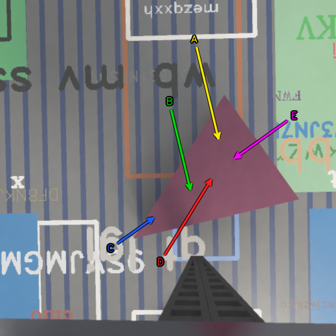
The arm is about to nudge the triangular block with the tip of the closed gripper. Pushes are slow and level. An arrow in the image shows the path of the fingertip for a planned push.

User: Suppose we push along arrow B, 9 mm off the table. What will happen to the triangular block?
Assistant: It slides, and turns counterclockwise by about 25° (seen from above).
